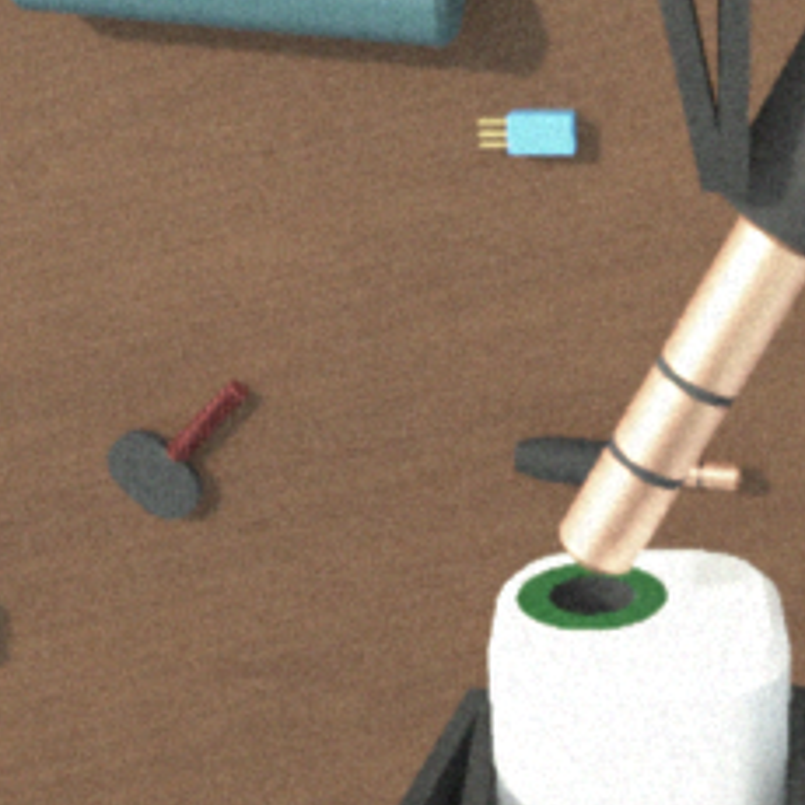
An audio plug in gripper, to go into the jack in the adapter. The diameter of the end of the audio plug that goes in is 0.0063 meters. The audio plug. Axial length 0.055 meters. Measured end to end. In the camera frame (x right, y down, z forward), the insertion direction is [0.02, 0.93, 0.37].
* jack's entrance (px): (591, 595)
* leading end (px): (590, 556)
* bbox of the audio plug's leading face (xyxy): [565, 538, 615, 574]
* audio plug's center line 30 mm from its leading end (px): (787, 225)
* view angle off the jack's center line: 63°
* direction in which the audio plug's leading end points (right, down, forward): [-0.47, 0.80, 0.38]
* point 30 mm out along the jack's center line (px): (582, 226)
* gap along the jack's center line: 4.5 mm
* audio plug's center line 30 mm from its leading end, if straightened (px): (580, 170)
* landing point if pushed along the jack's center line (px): (591, 607)
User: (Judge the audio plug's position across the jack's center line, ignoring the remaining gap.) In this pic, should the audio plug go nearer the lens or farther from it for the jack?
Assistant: Farther
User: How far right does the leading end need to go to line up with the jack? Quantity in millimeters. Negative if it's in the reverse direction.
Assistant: 0.0
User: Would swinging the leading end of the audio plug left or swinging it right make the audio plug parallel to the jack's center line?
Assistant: right
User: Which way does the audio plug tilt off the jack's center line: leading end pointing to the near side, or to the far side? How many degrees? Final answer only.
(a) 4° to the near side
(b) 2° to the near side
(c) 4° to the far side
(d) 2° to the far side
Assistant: c
